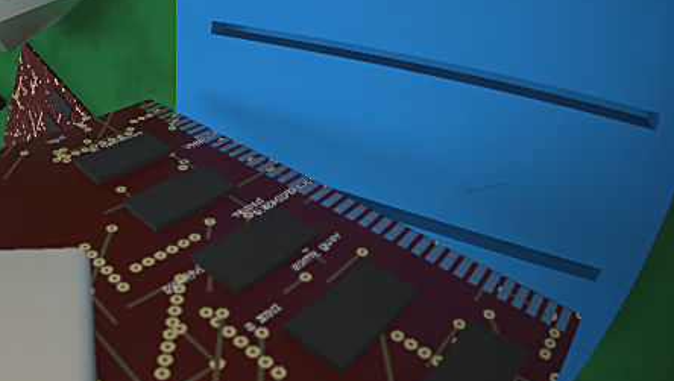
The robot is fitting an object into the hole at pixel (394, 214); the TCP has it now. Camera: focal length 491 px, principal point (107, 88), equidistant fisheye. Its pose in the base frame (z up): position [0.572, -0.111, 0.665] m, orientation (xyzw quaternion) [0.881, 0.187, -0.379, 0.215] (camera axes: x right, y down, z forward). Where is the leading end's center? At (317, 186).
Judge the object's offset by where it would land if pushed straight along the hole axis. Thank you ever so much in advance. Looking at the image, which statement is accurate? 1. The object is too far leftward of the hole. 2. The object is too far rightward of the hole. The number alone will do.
1
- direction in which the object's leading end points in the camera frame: [0.85, -0.27, 0.45]
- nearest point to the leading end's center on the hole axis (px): (361, 274)
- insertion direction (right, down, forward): [0.70, -0.25, 0.67]

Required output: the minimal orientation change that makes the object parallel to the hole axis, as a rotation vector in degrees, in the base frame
[-9, 13, 0]

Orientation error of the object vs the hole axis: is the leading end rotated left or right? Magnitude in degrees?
right, 14°

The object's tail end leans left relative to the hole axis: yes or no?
yes
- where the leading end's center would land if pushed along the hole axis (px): (357, 139)

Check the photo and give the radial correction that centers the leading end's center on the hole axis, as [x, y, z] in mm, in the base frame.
[12.6, -8.4, -0.7]
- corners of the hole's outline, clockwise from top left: (210, 149), (597, 268), (591, 280), (210, 160)

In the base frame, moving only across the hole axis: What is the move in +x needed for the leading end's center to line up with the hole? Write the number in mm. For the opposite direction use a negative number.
12.6

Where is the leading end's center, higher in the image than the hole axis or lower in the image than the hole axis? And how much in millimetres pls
higher, 11.3 mm

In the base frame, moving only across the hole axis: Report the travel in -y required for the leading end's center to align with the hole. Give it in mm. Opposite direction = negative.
8.4
